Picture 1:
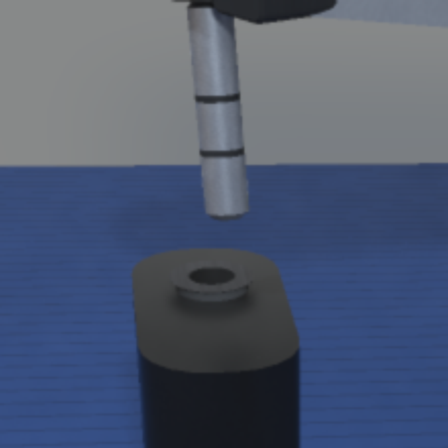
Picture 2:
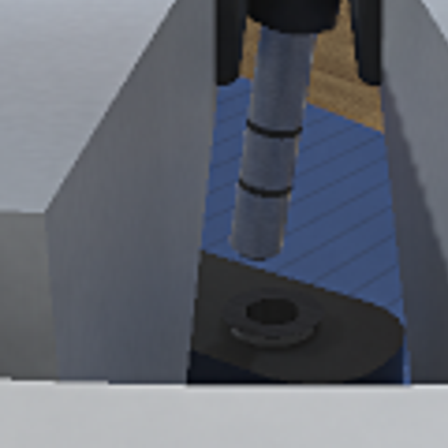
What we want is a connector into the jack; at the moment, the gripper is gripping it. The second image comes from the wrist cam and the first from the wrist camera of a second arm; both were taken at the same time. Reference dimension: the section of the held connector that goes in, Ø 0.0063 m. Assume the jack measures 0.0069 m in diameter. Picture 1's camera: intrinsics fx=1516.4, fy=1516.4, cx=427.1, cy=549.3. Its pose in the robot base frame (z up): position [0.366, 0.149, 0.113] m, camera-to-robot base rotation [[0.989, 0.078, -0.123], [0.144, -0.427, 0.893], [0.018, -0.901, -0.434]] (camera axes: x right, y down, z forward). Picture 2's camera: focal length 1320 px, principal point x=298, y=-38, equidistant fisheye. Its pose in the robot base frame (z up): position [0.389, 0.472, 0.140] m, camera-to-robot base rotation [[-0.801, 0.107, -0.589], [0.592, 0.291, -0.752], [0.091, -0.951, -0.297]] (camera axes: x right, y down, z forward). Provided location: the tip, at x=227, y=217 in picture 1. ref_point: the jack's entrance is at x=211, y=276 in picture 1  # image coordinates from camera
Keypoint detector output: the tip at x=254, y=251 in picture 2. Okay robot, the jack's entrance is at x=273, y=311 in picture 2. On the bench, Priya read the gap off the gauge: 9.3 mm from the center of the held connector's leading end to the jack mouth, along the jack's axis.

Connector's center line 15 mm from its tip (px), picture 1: x=218, y=111
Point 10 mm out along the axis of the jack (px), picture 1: x=209, y=211
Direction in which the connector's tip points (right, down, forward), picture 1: [0.03, 0.91, 0.41]
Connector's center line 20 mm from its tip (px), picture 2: x=278, y=99
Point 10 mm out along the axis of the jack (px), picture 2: x=272, y=239
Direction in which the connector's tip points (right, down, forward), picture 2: [-0.15, 0.95, 0.28]
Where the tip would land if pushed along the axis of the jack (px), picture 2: x=255, y=318
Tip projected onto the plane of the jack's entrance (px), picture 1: x=229, y=277

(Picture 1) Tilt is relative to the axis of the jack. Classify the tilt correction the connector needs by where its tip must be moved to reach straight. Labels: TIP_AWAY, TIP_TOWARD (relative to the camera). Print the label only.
TIP_AWAY

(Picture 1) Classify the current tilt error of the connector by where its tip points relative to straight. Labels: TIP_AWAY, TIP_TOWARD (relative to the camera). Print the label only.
TIP_TOWARD

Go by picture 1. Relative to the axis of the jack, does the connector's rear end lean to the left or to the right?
Left

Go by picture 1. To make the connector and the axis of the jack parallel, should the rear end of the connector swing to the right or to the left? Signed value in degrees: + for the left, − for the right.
-3

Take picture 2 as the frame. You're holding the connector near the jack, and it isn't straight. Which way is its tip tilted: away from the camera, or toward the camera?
away

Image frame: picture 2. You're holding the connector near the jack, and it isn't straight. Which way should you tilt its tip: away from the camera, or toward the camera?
toward
